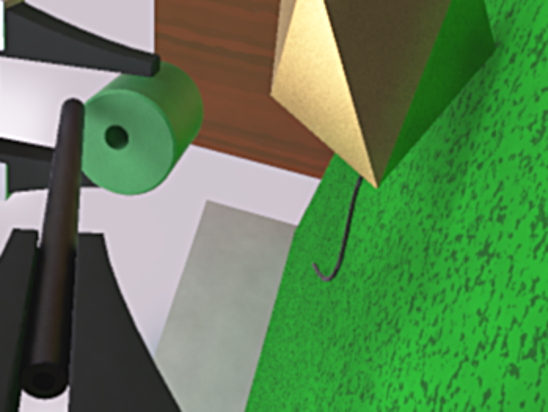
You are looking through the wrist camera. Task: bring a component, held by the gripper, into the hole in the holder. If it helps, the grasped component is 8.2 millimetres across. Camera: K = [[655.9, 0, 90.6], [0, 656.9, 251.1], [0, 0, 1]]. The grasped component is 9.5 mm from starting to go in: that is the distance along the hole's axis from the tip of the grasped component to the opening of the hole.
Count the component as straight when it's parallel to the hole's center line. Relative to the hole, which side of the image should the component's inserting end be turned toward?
Right
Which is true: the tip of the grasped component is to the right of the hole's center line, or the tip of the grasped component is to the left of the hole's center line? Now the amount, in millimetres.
left, 12 mm
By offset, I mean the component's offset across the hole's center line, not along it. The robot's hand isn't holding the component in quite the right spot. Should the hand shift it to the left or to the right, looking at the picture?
It should shift it to the right.
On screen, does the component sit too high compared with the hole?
Yes
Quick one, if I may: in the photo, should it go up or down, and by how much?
Down, 11 mm
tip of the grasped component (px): [73, 109]
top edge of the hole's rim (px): [116, 124]
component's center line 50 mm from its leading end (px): [66, 169]
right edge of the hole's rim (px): [129, 139]
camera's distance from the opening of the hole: 23.2 cm
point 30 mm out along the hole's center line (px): [84, 170]
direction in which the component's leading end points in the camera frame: [0.01, -0.51, 0.86]
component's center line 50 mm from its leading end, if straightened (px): [2, 165]
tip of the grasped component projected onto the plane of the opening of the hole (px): [83, 101]
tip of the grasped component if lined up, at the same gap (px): [107, 147]
